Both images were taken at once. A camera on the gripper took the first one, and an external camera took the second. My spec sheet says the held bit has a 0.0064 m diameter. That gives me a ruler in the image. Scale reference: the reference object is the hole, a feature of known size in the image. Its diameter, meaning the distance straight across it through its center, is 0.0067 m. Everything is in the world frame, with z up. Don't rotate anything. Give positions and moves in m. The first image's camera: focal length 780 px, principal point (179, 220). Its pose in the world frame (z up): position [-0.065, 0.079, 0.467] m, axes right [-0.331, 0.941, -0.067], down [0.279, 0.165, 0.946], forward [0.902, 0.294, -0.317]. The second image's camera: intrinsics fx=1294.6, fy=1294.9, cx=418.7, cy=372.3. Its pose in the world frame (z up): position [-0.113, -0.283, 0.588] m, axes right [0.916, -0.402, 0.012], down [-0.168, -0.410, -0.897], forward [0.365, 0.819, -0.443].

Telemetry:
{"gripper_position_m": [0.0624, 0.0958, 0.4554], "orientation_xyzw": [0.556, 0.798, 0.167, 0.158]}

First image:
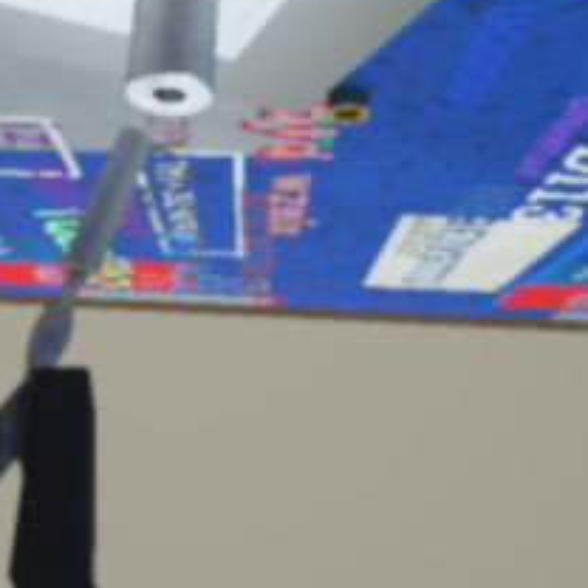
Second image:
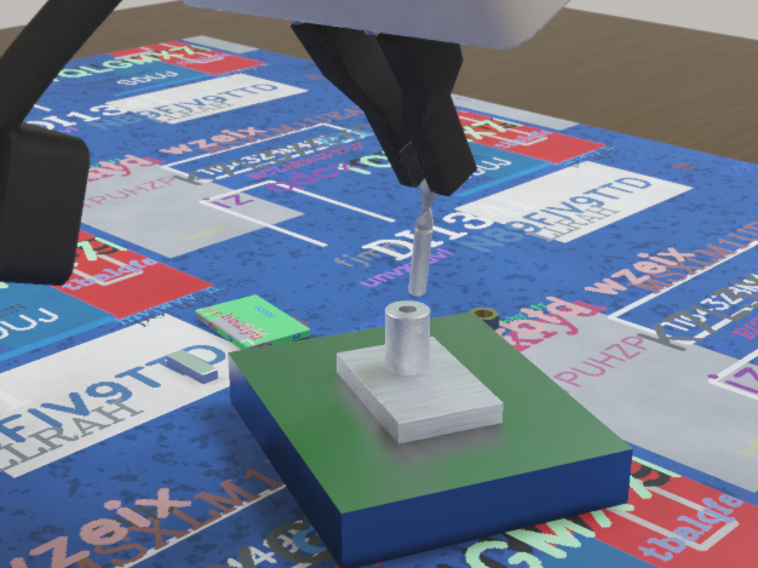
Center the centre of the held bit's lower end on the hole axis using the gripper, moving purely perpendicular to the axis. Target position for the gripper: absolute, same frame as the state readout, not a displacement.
[0.0610, 0.1009, 0.4554]
